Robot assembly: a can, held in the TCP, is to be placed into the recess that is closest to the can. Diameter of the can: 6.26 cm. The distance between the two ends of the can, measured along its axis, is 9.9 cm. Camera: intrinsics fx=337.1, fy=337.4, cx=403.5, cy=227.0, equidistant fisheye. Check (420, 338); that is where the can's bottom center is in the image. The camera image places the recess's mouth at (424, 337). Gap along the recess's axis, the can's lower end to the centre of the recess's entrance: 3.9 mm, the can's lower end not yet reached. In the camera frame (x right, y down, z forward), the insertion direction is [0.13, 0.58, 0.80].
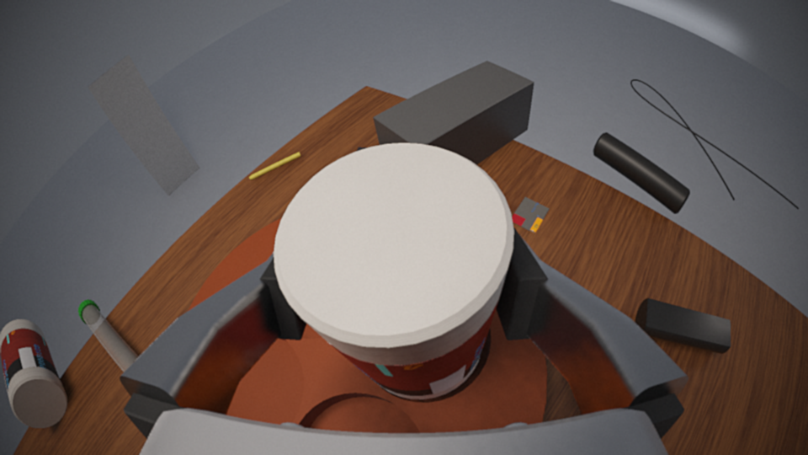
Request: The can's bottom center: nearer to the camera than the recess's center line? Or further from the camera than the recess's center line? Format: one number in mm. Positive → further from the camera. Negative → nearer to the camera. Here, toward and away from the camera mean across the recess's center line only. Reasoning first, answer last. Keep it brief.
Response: Bottom at (420, 338), recess at (424, 337)
Gap along the axis ≈ 3.9 mm
Pushed straight in, it lands at (420, 340)
Its miss has a component of 2.6 px nearer to the camera
Scale that way ≈ 1.83 px/mm
Offset = 2.6 / 1.83 = 1.4 mm
So: -1.4
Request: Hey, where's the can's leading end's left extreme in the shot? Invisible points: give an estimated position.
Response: (364, 352)
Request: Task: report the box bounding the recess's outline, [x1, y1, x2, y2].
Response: [360, 278, 491, 402]
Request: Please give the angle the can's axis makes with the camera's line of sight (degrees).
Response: 17 degrees
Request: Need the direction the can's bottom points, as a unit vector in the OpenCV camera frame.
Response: [0.13, 0.58, 0.80]
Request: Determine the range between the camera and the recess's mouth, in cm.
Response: 17.7 cm
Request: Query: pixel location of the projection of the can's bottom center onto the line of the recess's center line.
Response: (423, 334)
